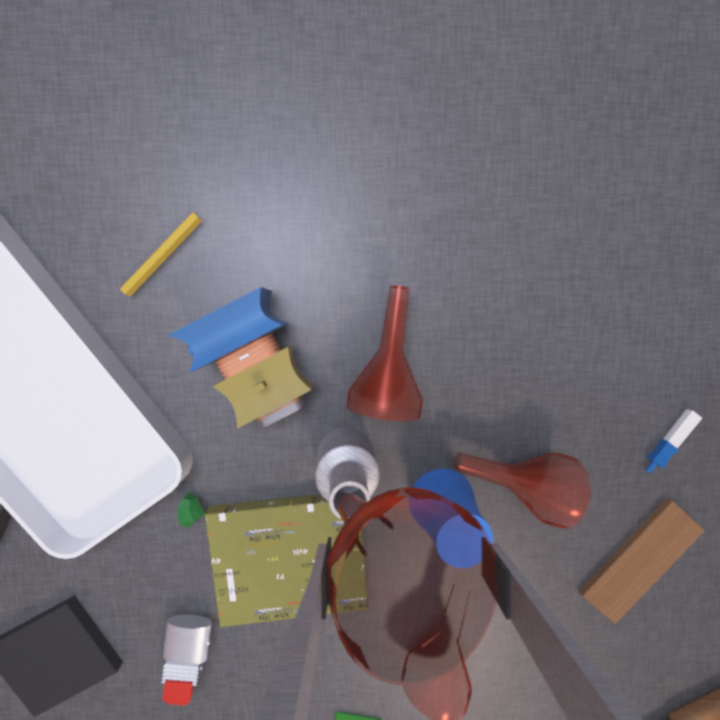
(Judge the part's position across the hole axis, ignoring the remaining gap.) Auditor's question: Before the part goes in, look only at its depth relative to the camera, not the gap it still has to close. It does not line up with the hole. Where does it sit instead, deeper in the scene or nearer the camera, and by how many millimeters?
Nearer the camera, 10.2 mm

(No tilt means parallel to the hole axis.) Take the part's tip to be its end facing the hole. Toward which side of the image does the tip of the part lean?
Left

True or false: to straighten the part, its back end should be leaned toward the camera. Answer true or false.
false
